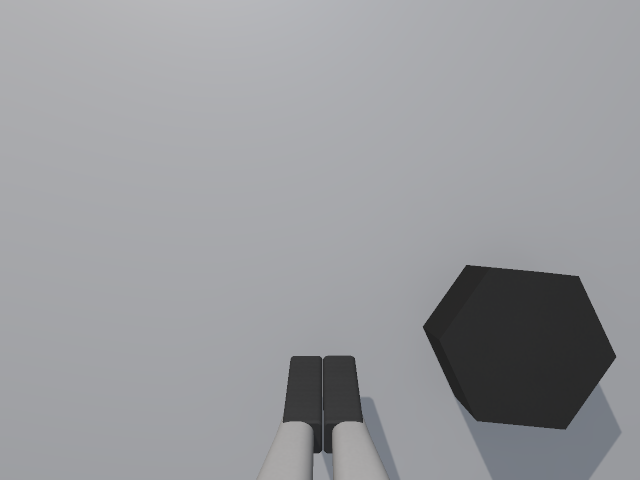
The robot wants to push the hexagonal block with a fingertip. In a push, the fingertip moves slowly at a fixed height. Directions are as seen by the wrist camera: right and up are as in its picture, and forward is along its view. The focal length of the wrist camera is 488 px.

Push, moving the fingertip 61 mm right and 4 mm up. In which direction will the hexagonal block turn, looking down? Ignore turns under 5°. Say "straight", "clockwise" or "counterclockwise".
counterclockwise
